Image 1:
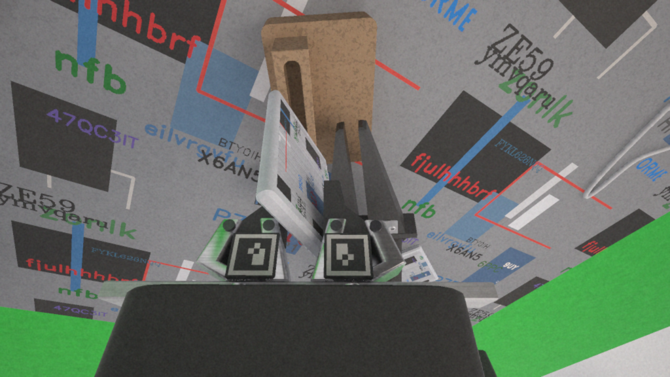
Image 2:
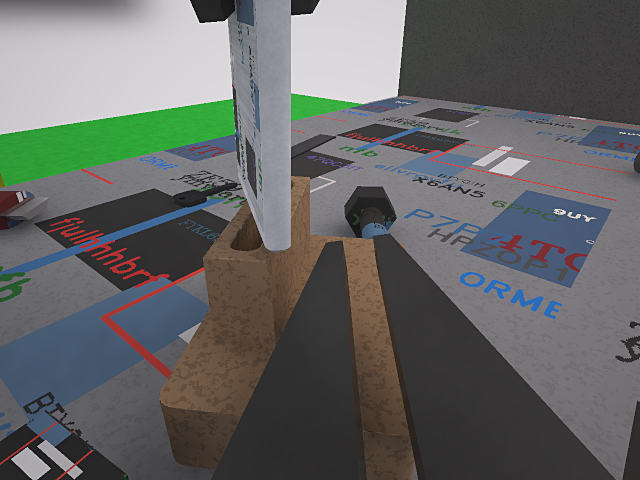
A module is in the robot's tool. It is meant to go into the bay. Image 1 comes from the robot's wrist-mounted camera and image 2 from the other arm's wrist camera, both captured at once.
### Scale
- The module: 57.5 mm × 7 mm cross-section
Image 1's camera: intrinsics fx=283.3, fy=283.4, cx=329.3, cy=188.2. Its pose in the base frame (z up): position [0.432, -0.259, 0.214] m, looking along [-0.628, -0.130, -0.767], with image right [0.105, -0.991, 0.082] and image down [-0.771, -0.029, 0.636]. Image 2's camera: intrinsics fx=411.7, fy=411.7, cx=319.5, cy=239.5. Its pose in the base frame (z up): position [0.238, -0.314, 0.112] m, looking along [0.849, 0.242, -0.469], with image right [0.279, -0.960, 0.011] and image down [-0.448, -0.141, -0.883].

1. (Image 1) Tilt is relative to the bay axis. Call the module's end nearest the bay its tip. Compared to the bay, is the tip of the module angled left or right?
Left.
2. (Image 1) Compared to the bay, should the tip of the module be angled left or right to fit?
Right.
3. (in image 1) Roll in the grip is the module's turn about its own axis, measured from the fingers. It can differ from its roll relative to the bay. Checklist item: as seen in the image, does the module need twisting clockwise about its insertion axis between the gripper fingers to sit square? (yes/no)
Yes
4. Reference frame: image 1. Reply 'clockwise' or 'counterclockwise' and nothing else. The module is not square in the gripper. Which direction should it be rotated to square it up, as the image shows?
clockwise
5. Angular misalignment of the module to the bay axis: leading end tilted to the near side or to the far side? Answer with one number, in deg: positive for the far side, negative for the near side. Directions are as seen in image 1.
-1
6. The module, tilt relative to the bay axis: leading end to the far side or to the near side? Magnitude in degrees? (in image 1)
1° to the near side
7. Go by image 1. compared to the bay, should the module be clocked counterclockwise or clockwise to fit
clockwise
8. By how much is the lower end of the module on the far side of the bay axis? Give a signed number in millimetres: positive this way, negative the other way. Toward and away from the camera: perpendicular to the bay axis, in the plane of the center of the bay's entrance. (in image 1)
9.2
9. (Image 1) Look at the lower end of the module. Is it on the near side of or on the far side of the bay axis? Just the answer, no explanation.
Far side
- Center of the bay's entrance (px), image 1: (297, 113)
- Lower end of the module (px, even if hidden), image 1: (299, 130)
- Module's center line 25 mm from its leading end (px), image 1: (301, 153)
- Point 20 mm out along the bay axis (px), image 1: (297, 129)
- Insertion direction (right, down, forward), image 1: [-0.08, -0.64, 0.77]
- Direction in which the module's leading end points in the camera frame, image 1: [-0.11, -0.65, 0.75]
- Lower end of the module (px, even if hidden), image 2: (260, 209)
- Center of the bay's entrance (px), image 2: (267, 208)
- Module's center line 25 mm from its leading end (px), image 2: (257, 131)
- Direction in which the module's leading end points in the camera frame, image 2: [-0.04, 0.87, 0.50]
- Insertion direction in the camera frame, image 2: [-0.01, 0.88, 0.47]
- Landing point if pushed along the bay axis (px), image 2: (261, 219)
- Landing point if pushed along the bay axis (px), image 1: (299, 127)
